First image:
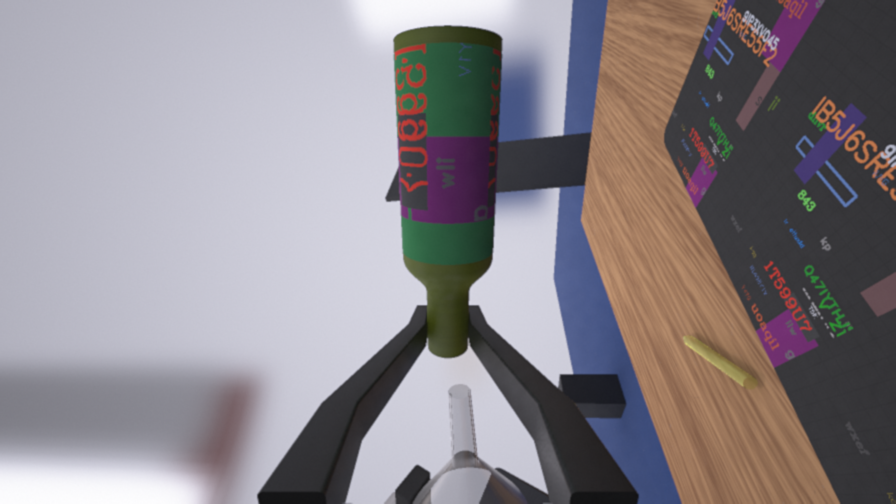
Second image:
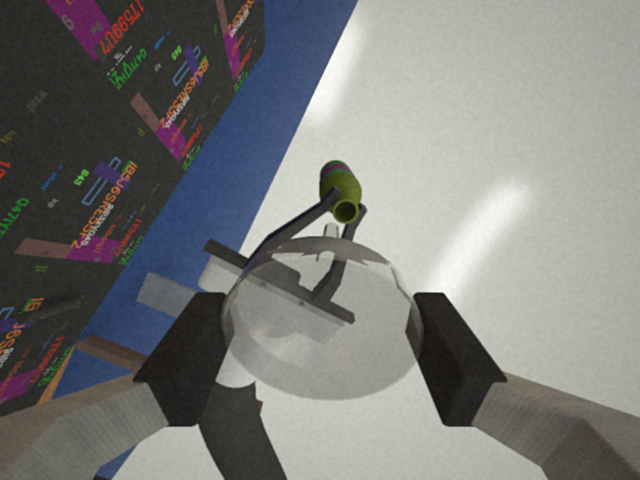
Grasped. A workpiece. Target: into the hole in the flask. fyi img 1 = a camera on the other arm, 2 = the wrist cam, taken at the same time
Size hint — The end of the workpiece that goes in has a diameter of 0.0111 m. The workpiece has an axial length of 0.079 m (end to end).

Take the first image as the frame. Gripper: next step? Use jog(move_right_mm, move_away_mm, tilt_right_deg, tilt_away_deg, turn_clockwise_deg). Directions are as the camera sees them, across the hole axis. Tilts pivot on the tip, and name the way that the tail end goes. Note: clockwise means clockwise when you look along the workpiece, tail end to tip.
jog(-4.8, 9.9, -4, 3, 0)
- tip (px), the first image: [459, 391]
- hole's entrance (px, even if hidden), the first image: [448, 346]
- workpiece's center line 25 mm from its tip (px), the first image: [463, 442]
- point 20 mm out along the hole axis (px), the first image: [448, 386]
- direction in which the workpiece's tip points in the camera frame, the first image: [-0.08, -0.96, -0.27]
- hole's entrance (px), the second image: [345, 211]
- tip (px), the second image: [331, 229]
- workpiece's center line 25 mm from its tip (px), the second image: [329, 249]
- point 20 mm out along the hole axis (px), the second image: [349, 224]
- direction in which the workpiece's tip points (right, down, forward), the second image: [0.09, -0.44, 0.89]
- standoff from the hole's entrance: 13.7 mm
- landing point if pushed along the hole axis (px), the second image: [330, 220]
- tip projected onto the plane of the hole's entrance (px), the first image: [459, 361]

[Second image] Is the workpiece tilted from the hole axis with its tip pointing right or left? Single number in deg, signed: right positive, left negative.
5

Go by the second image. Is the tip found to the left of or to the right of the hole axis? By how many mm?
left, 10.3 mm

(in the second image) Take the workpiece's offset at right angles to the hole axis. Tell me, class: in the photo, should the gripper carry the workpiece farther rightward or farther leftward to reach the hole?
It should carry it farther rightward.

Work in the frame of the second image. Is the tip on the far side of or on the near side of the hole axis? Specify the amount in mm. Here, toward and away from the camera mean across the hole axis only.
far side, 3.7 mm
